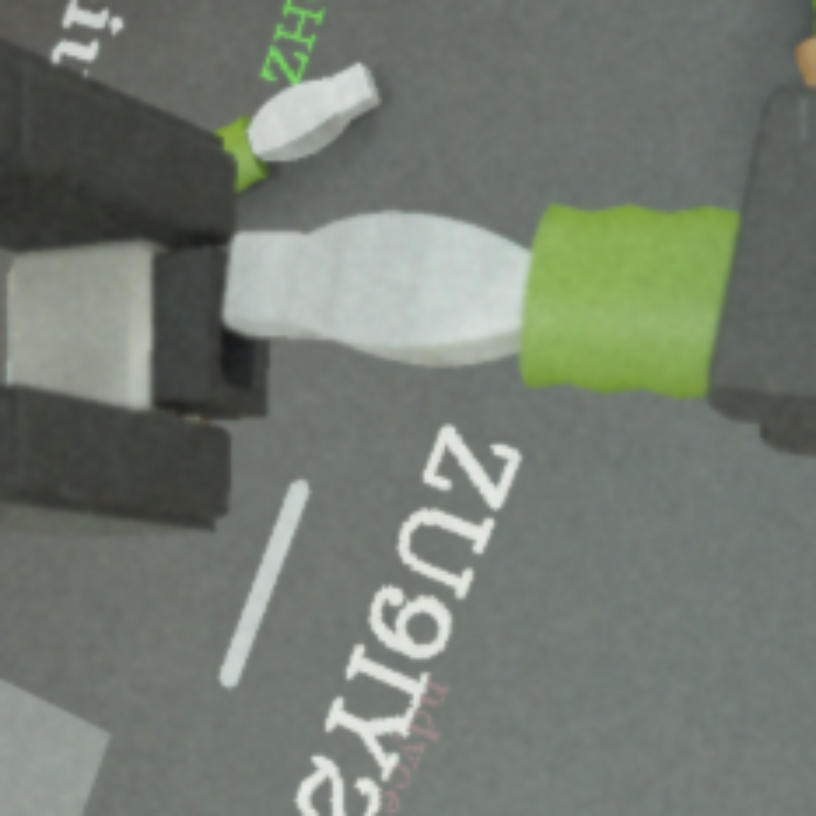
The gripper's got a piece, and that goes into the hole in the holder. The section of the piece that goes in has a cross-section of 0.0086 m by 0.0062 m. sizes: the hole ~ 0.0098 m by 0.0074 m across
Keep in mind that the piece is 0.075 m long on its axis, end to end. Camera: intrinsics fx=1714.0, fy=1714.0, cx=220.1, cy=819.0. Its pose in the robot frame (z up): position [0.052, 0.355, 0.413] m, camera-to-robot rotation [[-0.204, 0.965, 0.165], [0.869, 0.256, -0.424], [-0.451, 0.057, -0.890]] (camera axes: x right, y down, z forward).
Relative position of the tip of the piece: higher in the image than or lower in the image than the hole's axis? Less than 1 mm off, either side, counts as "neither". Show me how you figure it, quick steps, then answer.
Tip at (244, 284), hole at (240, 334)
Gap along the axis ≈ 5.1 mm
Pushed straight in, it lands at (197, 289)
Its miss has a component of 49.6 px up in the image
Scale that way ≈ 10.68 px/mm
Offset = 49.6 / 10.68 = 4.6 mm
So: higher

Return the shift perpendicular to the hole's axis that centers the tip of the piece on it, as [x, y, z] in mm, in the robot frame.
[2.5, 0.9, -8.5]

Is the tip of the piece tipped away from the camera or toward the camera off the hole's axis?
away

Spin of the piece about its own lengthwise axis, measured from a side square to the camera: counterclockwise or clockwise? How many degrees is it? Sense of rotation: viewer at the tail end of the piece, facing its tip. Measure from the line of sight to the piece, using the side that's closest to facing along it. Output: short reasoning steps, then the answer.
Across its tip, its midline runs from (238, 328) to (250, 239)
Square to the camera, that would run from (242, 329) to (246, 238)
So it's rolled about 10° clockwise
So: clockwise, 10 degrees

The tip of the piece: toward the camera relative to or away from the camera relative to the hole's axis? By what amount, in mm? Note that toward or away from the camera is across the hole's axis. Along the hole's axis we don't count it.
toward, 7.7 mm

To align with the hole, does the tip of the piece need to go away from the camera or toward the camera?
away

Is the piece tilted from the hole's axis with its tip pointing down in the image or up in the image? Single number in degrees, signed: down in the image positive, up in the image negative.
-7

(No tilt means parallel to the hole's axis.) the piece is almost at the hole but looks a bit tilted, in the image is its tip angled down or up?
its tip is angled up.

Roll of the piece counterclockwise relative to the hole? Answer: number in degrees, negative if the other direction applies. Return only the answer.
0

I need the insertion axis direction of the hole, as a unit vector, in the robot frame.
[0.20, -0.98, -0.05]
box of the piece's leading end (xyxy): [222, 232, 265, 334]
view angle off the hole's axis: 61 degrees
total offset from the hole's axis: 9.0 mm
